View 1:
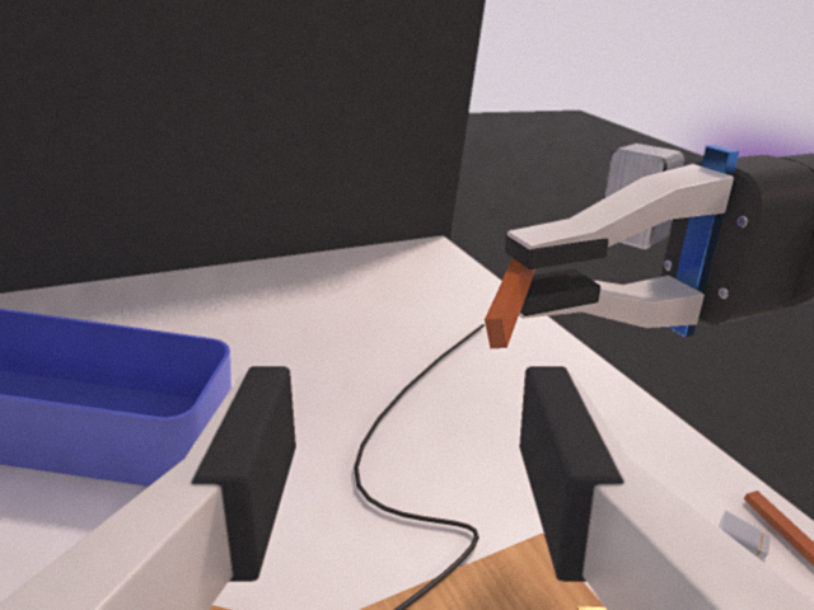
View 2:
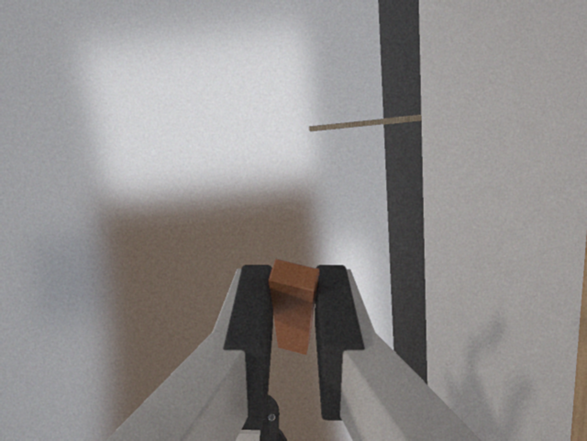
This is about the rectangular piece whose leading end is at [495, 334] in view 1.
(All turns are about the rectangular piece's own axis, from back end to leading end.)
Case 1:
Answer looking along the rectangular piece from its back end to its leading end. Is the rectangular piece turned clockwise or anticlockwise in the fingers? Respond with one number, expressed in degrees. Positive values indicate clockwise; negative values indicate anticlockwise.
14.6

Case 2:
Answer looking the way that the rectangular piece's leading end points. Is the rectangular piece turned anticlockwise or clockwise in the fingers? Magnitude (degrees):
14.6° clockwise

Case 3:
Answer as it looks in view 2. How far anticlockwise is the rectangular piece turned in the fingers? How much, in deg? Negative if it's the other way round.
-14.6
